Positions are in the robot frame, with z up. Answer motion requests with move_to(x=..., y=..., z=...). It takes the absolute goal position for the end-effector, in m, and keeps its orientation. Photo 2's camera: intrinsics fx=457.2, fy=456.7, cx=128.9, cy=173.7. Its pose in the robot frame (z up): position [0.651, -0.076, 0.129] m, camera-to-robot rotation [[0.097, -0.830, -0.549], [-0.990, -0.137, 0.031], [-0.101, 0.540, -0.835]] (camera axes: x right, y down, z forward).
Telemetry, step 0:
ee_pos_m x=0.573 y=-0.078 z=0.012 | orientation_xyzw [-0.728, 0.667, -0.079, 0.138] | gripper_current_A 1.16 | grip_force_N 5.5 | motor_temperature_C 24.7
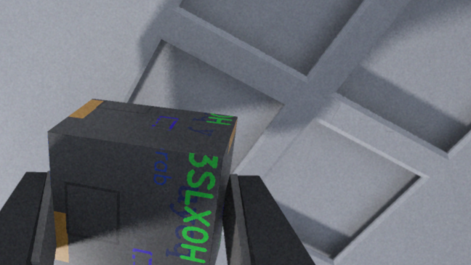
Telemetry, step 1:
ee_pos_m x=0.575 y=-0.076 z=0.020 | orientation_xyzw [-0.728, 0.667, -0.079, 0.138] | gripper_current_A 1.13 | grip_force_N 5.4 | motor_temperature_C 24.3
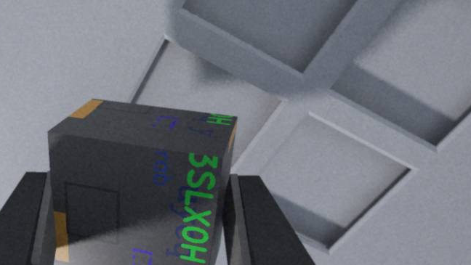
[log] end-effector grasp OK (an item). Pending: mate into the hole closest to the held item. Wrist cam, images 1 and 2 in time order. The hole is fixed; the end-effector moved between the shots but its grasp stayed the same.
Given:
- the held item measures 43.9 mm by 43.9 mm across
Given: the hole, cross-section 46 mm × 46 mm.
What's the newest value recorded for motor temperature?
24.3 C
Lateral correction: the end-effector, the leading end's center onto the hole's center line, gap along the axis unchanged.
move_to(x=0.579, y=-0.086, z=0.020)
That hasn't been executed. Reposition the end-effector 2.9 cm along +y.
move_to(x=0.575, y=-0.047, z=0.020)
